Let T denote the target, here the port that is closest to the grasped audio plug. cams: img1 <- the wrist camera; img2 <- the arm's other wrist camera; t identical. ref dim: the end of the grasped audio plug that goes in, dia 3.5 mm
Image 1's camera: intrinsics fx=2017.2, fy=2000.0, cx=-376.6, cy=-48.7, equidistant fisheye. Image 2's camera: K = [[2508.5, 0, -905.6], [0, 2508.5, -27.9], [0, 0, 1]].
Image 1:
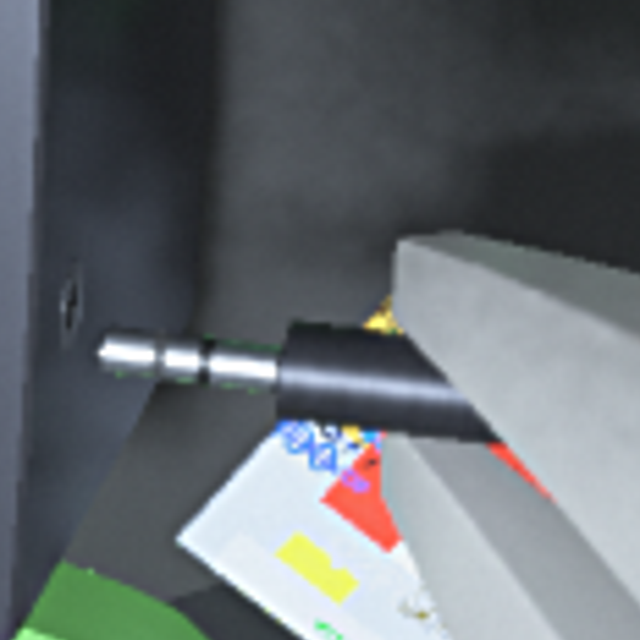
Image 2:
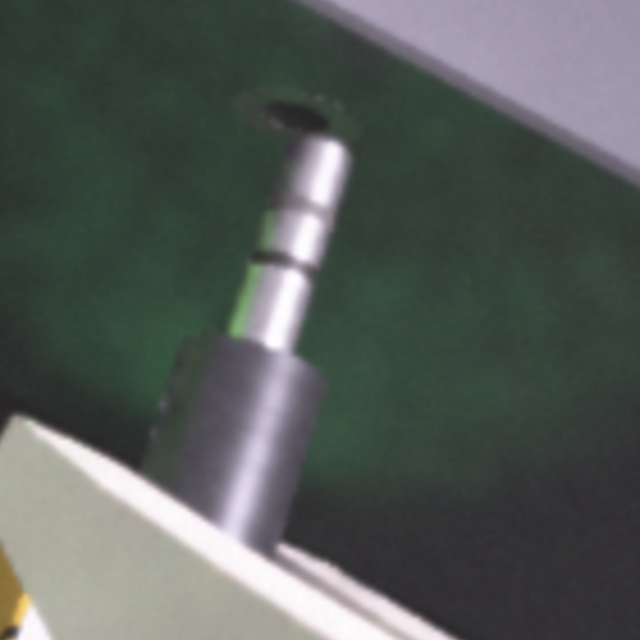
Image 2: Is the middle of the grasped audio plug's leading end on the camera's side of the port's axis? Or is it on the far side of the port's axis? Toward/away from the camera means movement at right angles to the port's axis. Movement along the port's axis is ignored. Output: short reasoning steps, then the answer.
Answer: Image 2: leading end at (320, 144), port at (295, 116)
Image 1: leading end at (100, 348), port at (71, 306)
Let g be the gap along the axis, d the offset away from image 2's camera, and s the offset to the right in image 2
s ≈ 1.7 mm
In image 2 it looks 1.1 mm out along the axis: 0.91 g + 0.42 d = 1.1
In image 1 it looks 2.9 mm across the axis (down is positive): -0.79 d - 0.61 s = 2.9
Solving: g = 3.5 mm, d = -5.0 mm
Answer: camera's side
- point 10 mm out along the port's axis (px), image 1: (197, 320)
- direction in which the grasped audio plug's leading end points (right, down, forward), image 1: [-0.91, -0.07, 0.42]
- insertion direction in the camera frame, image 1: [-0.90, -0.06, 0.42]
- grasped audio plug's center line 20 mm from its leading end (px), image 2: (221, 463)
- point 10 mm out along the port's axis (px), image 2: (249, 266)
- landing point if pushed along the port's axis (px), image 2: (337, 90)
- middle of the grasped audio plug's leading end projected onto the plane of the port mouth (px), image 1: (54, 342)

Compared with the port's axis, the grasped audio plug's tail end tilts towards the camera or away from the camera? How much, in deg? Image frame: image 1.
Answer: 0 deg
